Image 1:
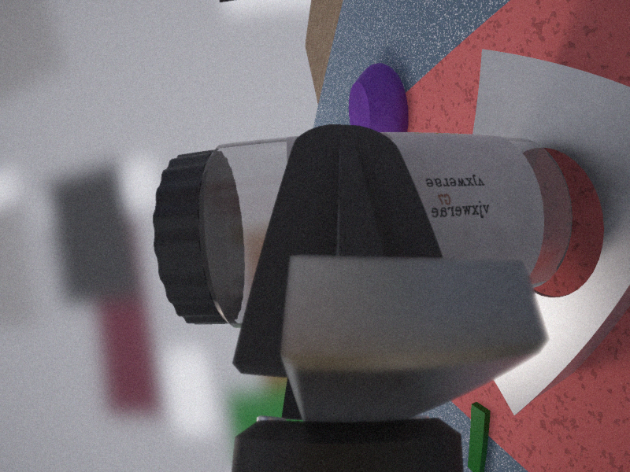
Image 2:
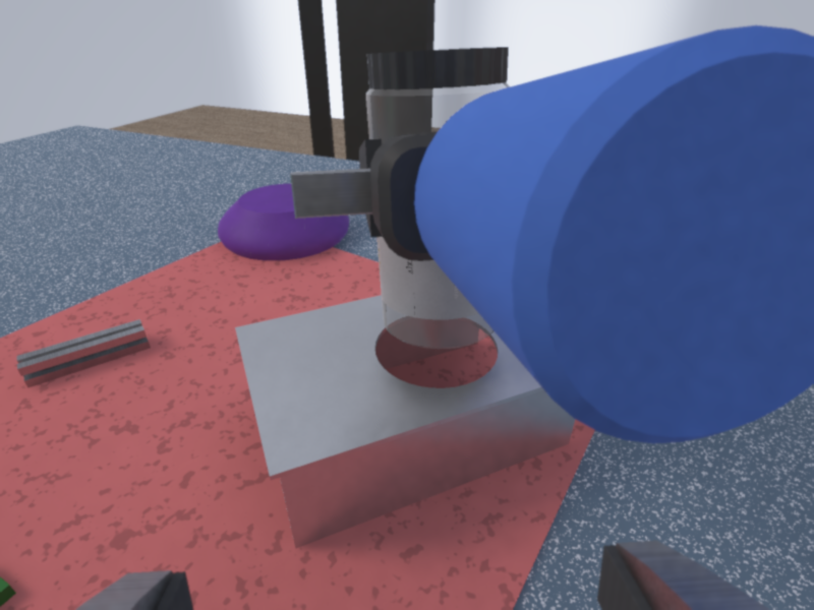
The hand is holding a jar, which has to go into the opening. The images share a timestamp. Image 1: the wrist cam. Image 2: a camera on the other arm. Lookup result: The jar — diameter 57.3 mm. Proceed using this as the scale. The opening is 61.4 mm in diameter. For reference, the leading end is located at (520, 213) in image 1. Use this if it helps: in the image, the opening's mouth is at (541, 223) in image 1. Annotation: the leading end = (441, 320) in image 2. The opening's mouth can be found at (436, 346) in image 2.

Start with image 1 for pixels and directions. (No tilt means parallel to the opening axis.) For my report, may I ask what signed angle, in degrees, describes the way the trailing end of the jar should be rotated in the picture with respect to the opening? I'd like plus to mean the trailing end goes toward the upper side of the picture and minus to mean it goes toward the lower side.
-4°
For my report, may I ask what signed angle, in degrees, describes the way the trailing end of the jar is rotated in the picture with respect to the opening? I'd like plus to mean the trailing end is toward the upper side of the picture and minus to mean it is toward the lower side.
+4°
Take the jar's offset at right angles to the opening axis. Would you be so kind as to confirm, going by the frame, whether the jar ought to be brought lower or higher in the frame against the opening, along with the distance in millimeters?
Lower, 6 mm
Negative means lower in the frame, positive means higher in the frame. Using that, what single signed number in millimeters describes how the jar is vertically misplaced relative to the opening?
+6 mm
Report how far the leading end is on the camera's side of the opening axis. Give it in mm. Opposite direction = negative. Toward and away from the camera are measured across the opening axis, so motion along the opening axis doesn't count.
0
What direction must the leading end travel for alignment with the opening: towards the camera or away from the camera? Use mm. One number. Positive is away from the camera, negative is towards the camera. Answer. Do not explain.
0
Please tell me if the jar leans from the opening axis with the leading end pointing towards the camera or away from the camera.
Towards
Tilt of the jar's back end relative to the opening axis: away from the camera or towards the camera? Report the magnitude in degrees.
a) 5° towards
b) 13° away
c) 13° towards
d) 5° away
d
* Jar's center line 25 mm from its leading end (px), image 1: (469, 217)
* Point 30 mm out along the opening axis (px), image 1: (491, 234)
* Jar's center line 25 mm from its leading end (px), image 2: (440, 274)
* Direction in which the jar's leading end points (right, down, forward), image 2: [0.05, 0.89, 0.45]
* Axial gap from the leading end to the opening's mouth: 12 mm
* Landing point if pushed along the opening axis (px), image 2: (440, 340)
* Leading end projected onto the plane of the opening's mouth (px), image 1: (539, 210)
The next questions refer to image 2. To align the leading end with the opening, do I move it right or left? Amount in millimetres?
2 mm left
